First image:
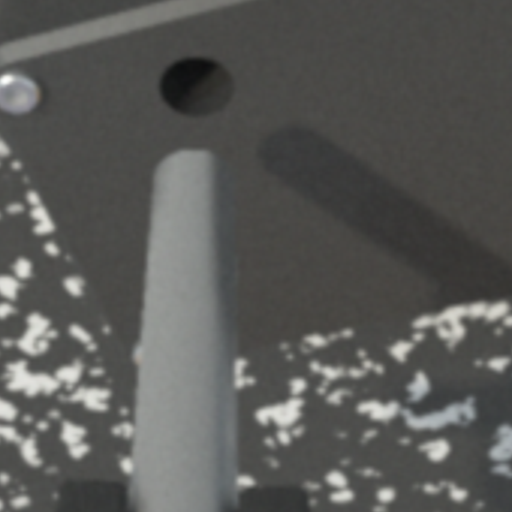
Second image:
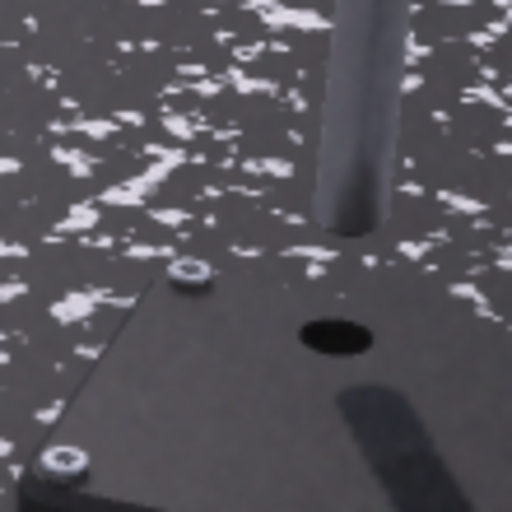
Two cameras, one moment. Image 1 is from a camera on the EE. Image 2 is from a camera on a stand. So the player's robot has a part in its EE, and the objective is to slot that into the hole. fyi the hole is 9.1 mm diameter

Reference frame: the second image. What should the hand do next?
It's lined up and straight, so push it straight in.
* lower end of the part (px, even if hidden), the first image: (194, 175)
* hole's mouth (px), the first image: (196, 87)
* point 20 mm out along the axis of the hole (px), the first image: (193, 205)
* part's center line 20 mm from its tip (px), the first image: (189, 319)
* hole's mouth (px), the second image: (336, 337)
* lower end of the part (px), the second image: (349, 223)
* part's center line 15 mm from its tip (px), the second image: (362, 106)
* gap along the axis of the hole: 15.3 mm
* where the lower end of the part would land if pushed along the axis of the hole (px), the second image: (336, 337)
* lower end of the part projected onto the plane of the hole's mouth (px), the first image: (196, 87)
